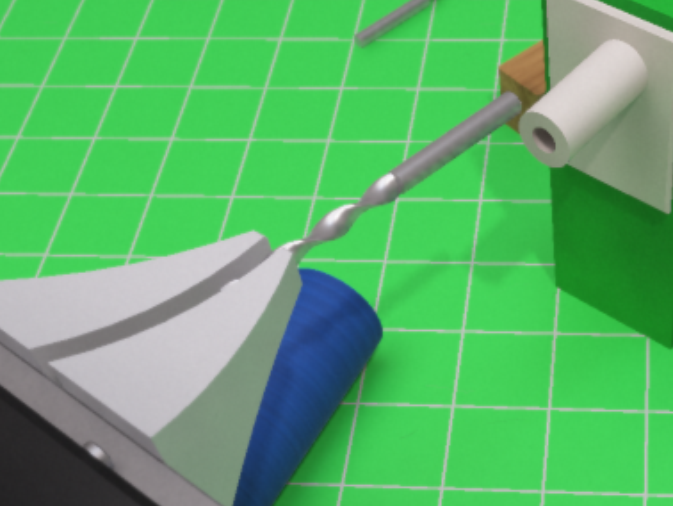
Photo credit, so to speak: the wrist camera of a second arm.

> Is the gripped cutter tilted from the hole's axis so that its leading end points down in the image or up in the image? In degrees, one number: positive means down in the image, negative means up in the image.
6

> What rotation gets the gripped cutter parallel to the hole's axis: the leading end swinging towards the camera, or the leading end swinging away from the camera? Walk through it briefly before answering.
If it were straight, the gripped cutter would be seen about 54° from end-on
It's seen about 58° from end-on
Its tail end leans 58 - 54 = 4° away from the camera, so its leading end points towards the camera
=> away

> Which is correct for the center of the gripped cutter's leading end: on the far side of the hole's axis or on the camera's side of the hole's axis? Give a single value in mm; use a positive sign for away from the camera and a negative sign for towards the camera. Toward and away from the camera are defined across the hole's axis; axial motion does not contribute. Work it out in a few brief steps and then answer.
Leading end at (514,101), hole at (543,140)
Gap along the axis ≈ 2.3 mm
Pushed straight in, it lands at (521,95)
Its miss has a component of 11.3 px towards the camera
Scale that way ≈ 3.1 px/mm
Offset = 11.3 / 3.1 = 3.6 mm
=> -3.6

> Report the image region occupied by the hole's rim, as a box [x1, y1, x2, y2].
[532, 127, 555, 153]

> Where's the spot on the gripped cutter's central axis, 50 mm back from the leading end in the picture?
(309,242)

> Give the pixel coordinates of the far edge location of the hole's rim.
(537,145)

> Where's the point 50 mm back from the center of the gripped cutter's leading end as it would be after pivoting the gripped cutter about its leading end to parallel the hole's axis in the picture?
(332,261)
